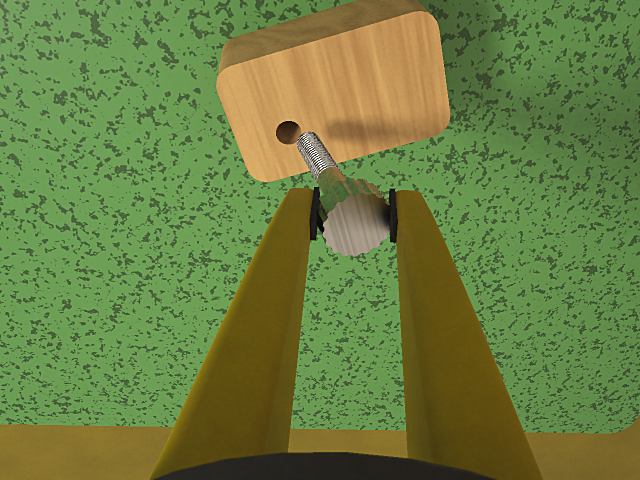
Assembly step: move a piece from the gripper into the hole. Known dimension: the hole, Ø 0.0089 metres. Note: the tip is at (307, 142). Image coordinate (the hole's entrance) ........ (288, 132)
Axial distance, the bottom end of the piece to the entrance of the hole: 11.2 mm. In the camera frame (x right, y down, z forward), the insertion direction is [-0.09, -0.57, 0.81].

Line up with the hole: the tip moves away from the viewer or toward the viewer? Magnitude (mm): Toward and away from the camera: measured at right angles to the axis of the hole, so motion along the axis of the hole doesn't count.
0.9 mm away
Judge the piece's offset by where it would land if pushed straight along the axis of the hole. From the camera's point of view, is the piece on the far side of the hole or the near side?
The near side
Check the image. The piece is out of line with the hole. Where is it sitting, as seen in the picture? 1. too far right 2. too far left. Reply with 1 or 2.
1
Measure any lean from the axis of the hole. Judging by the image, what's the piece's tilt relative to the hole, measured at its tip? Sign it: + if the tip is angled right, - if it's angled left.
-10.4°
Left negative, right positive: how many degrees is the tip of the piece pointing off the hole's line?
-10.4°
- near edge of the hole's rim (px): (287, 120)
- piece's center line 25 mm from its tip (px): (329, 177)
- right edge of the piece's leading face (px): (319, 139)
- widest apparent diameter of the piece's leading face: 23 px
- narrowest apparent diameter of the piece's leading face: 21 px
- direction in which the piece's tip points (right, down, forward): [-0.27, -0.55, 0.79]
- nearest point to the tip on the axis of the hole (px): (290, 147)
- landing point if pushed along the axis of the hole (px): (305, 128)
